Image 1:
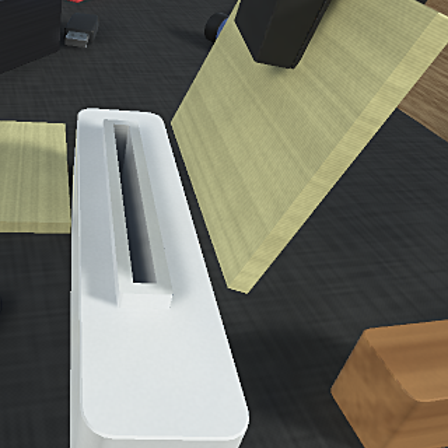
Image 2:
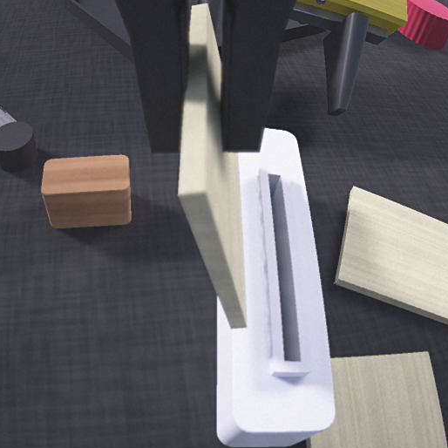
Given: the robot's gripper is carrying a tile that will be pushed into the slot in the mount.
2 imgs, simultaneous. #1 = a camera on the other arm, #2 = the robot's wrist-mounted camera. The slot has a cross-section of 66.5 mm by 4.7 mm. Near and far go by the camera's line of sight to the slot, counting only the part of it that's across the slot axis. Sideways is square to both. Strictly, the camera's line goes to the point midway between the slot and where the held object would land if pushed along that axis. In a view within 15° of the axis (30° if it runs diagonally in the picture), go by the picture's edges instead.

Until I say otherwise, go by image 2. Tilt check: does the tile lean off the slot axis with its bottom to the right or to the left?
Right

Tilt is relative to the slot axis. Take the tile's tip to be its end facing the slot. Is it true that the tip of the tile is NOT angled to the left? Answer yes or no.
yes

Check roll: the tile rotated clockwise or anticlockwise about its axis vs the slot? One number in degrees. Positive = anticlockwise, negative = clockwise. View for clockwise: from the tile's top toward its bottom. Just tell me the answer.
0

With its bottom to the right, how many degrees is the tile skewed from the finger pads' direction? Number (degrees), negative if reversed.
11

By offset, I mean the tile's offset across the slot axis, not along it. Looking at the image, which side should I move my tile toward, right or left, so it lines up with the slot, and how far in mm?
Right, 16.7 mm

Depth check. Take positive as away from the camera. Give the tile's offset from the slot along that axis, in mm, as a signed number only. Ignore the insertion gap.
+0.9

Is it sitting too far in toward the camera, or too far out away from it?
Too far out away from it

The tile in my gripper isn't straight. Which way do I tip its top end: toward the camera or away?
Away from the camera.

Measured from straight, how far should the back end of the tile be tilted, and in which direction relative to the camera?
7°, away from the camera
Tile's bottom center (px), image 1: [200, 190]
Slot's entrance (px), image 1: [130, 187]
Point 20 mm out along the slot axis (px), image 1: [141, 114]
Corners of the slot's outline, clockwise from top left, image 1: [113, 124], [129, 125], [156, 283], [133, 282]
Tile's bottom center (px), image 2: [235, 223]
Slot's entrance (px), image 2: [283, 255]
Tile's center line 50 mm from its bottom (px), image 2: [200, 83]
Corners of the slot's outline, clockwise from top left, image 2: [267, 173], [280, 174], [301, 361], [284, 361]
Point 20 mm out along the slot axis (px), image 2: [303, 214]
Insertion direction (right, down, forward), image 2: [-0.11, 0.56, 0.82]
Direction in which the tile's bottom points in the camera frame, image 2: [0.20, 0.55, 0.82]
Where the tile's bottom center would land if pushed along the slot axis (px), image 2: [232, 233]
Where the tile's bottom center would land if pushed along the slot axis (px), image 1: [196, 206]
